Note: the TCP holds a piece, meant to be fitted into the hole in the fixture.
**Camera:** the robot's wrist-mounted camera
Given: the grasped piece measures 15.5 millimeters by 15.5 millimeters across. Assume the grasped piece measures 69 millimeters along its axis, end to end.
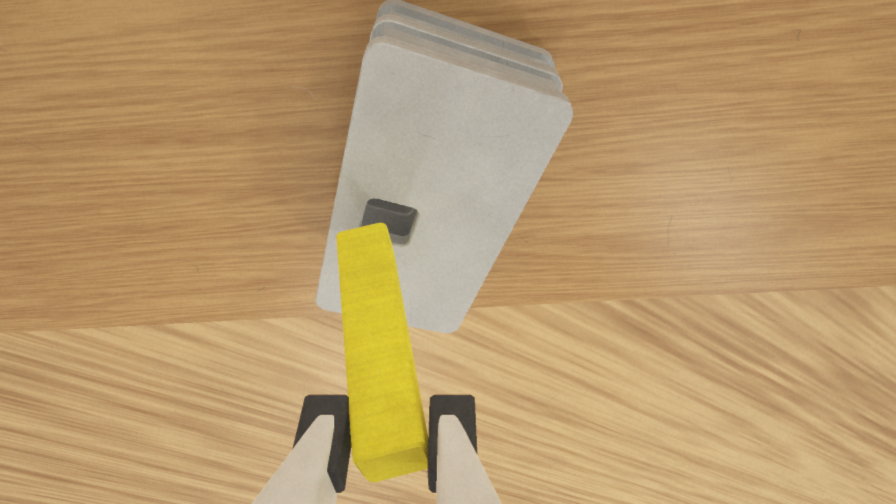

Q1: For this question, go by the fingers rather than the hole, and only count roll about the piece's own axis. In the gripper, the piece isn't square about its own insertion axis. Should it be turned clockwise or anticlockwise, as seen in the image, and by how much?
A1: clockwise, 7°
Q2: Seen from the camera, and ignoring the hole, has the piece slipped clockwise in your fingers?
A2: No
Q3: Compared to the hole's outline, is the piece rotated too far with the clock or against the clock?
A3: against
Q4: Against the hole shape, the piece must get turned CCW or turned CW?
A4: CW
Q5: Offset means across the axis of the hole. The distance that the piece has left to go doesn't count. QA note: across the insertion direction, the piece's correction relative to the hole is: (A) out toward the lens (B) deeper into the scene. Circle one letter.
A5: A
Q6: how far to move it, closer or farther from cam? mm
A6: closer, 3.1 mm
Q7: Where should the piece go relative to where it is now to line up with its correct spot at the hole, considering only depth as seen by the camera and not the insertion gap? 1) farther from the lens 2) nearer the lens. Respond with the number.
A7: 2
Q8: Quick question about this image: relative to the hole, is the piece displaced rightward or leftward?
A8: It's displaced leftward.
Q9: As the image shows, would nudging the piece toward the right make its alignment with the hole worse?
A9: No
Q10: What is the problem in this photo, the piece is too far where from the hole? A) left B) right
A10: A
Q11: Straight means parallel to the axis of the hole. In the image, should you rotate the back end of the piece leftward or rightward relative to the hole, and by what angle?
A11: Leftward, 12°
